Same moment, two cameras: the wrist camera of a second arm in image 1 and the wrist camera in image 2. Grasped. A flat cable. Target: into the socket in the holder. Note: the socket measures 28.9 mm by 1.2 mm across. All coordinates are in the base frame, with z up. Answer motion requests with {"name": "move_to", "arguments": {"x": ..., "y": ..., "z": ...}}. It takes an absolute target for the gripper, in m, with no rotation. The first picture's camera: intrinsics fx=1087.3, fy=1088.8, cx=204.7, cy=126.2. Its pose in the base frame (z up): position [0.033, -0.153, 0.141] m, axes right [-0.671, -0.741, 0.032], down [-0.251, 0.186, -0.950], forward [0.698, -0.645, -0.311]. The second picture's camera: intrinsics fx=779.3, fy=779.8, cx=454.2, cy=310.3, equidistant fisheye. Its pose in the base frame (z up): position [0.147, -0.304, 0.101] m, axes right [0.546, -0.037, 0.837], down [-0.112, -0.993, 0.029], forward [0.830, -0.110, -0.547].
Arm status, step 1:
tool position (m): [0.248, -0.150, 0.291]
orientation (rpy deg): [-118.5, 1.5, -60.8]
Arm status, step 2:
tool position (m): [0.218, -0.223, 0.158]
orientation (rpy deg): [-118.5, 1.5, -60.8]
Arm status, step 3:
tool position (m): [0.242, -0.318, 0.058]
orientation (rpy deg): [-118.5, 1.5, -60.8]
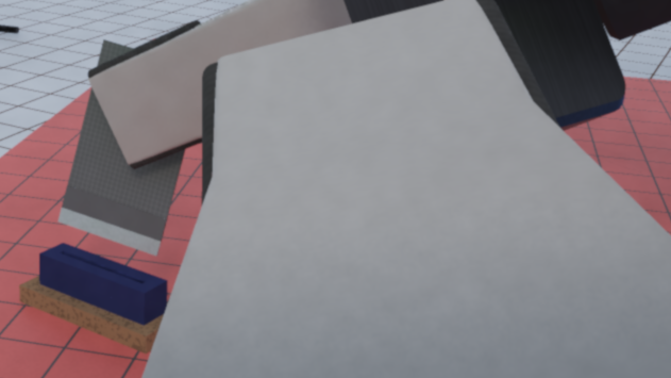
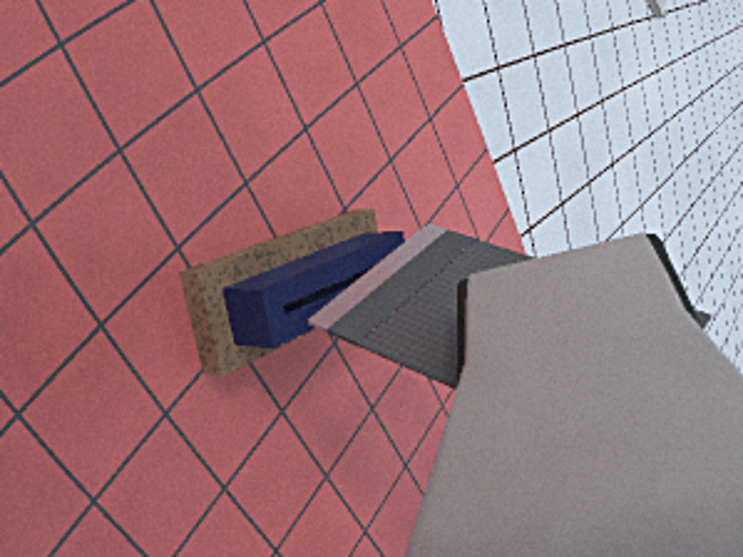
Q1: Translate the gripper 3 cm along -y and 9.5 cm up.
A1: {"name": "move_to", "arguments": {"x": 0.242, "y": -0.348, "z": 0.153}}

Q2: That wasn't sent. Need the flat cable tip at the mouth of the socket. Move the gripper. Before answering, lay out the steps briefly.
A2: Now at [0.242, -0.318, 0.058]
Move by [0.006, -0.003, -0.011]
x: 0.242 + 0.006 = 0.248
y: -0.318 - 0.003 = -0.321
z: 0.058 - 0.011 = 0.047
Answer: {"name": "move_to", "arguments": {"x": 0.248, "y": -0.321, "z": 0.047}}
